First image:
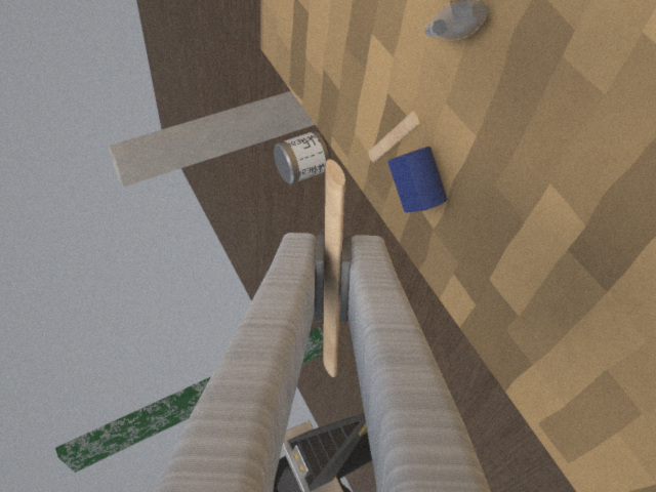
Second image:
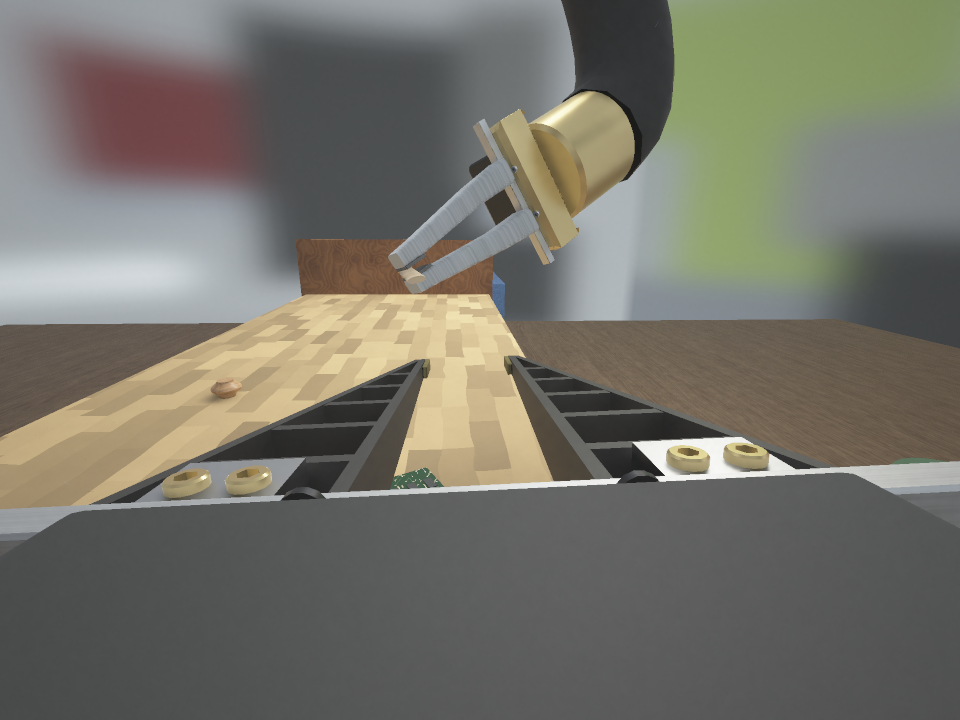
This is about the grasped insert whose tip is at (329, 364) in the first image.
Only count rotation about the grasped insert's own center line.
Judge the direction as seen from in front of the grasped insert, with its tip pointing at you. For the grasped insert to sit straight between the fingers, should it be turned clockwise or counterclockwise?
Counterclockwise
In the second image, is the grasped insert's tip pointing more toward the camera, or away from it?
Toward
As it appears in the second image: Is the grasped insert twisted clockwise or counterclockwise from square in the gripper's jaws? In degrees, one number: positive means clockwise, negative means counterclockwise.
19
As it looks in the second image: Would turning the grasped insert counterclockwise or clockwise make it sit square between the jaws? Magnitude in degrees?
19° counterclockwise
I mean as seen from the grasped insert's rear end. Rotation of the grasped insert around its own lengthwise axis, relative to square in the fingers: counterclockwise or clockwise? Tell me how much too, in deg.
19° counterclockwise
